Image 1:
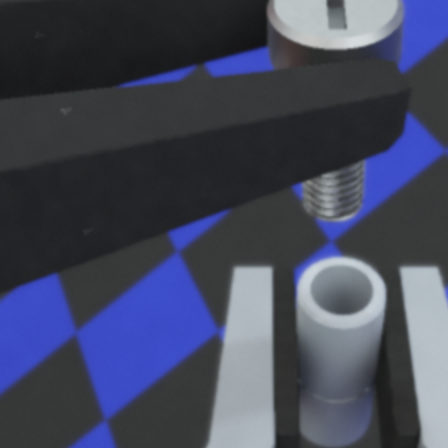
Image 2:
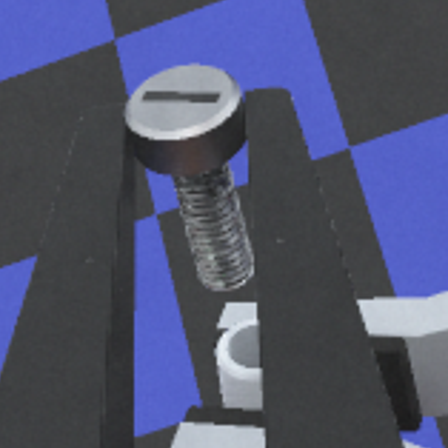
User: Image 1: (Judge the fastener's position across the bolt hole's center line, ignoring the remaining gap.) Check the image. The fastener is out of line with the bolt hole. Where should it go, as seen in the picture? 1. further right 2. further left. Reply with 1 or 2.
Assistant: 1
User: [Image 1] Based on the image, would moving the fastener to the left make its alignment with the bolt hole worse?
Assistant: Yes
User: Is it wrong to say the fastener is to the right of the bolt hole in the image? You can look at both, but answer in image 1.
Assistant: Yes
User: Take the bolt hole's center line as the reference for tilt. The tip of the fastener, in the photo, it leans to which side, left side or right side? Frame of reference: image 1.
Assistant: right
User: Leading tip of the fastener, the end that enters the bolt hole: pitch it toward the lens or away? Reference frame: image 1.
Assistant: Away
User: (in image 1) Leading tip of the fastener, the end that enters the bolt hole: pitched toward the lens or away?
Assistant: Toward the lens
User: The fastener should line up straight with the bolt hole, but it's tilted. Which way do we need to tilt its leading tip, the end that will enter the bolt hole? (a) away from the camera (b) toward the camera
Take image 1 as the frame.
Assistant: a
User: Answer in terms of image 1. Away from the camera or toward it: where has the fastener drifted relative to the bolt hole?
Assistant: Away from it
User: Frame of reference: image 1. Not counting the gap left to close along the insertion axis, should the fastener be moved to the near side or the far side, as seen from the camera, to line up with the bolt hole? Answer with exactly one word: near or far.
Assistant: near
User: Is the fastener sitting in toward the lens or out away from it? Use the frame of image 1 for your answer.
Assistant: out
